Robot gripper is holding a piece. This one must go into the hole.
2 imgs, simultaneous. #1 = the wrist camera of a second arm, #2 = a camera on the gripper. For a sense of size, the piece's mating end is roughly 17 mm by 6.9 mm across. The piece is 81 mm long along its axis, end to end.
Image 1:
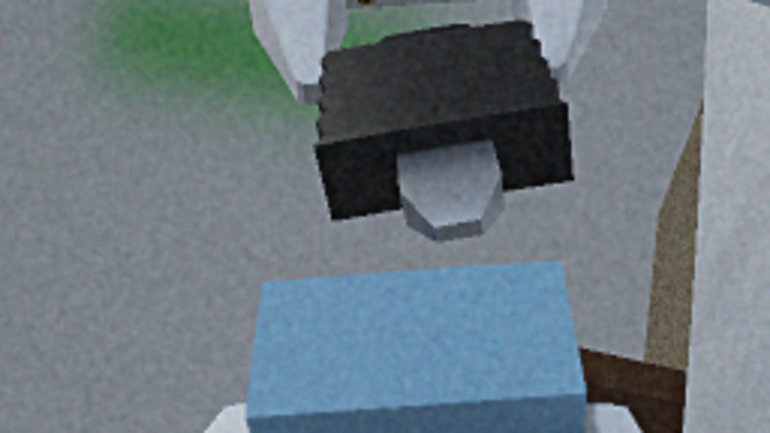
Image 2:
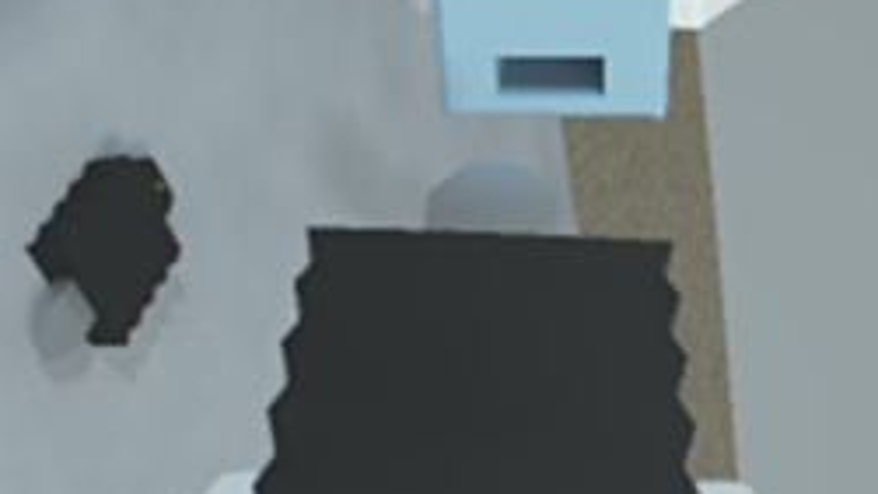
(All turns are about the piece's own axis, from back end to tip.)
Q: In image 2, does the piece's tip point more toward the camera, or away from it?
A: away
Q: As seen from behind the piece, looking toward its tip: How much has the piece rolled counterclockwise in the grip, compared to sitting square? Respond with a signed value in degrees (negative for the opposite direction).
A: -5
